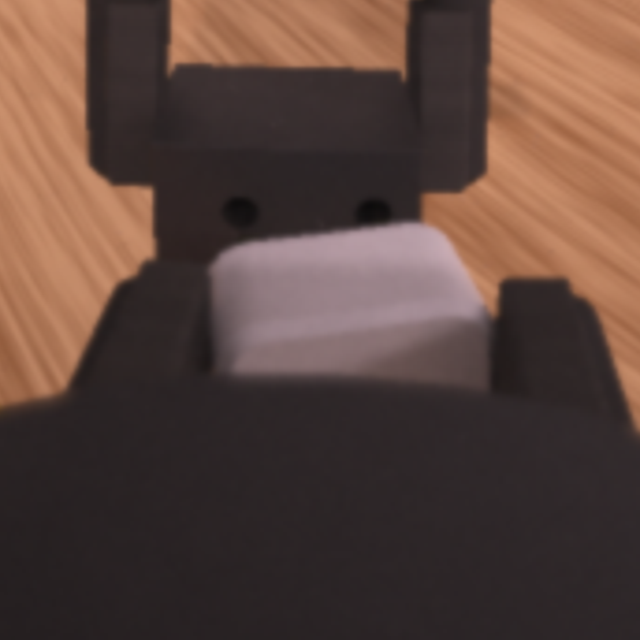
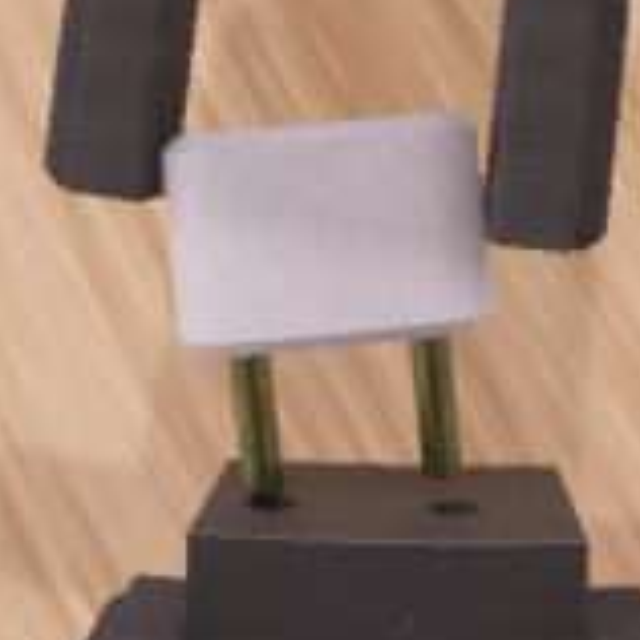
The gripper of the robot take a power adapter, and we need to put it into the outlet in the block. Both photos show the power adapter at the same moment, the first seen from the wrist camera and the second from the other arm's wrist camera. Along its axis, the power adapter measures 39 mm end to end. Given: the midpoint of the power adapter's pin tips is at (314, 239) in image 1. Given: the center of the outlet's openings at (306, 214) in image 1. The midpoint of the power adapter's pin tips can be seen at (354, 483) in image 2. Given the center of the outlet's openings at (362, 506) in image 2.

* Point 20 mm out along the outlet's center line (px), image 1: (310, 283)
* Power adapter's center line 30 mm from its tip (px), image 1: (350, 352)
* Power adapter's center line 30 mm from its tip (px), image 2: (325, 209)
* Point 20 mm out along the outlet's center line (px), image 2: (365, 321)
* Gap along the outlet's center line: 1 mm
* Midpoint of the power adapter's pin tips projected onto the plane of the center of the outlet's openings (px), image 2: (354, 496)
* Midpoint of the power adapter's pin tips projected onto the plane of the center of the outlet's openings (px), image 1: (313, 235)

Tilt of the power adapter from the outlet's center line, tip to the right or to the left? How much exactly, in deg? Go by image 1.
Left, 7 degrees

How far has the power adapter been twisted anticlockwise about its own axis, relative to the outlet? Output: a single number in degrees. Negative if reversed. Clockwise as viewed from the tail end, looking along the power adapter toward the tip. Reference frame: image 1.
5

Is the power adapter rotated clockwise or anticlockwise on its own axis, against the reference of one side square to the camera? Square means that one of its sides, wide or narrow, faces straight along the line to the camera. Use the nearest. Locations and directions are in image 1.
Clockwise

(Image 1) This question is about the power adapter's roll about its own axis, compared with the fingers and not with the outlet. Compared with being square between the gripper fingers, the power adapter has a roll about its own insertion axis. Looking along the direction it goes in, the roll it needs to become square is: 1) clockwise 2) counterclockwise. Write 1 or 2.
1

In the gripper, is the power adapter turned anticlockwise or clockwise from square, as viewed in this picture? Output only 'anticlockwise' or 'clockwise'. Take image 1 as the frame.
anticlockwise

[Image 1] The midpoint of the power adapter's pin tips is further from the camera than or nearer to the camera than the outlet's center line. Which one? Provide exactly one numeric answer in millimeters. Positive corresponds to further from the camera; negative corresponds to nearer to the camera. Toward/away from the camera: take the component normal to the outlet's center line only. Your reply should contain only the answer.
4

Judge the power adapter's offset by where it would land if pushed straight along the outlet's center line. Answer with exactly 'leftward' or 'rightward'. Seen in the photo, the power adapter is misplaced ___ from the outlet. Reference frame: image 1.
rightward

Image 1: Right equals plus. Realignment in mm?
-1 mm
